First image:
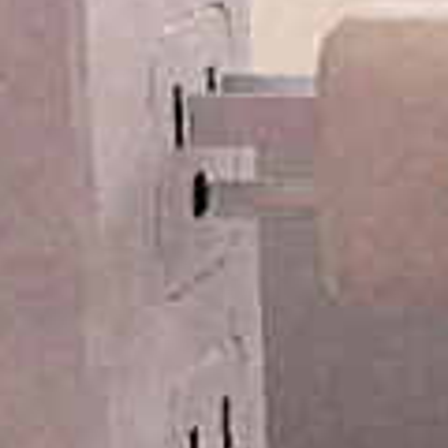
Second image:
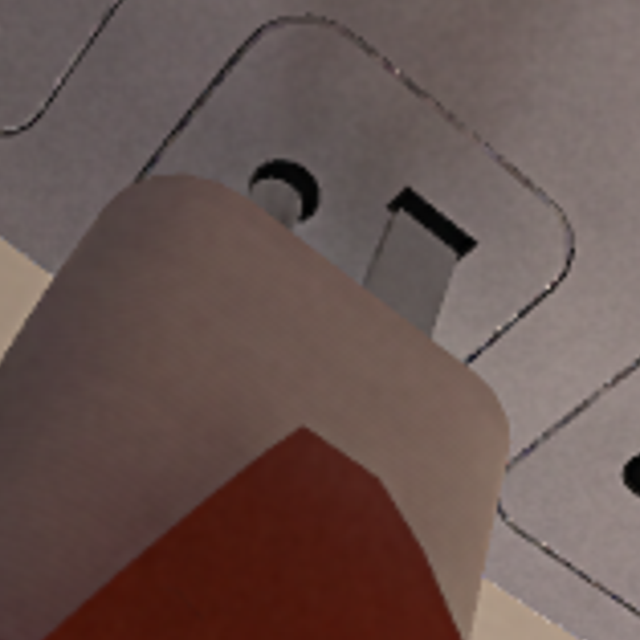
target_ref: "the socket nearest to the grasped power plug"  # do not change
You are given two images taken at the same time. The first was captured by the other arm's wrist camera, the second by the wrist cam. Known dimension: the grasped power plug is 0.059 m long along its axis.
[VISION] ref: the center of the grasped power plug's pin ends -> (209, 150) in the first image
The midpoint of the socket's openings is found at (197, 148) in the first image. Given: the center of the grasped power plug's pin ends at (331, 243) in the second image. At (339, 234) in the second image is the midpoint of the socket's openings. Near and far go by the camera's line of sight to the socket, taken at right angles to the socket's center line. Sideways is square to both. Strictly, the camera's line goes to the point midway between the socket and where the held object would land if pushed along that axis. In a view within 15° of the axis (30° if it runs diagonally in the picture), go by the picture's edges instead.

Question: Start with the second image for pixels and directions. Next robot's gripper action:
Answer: It's lined up and straight, so slide it straight in.
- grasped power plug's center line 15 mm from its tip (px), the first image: (328, 153)
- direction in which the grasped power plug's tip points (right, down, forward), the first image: [-0.93, -0.05, 0.37]
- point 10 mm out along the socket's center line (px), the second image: (306, 305)
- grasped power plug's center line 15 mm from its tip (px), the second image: (280, 356)
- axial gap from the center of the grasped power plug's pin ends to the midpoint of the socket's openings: 1.4 mm
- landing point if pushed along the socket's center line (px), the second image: (335, 234)
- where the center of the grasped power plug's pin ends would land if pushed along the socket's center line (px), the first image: (198, 150)
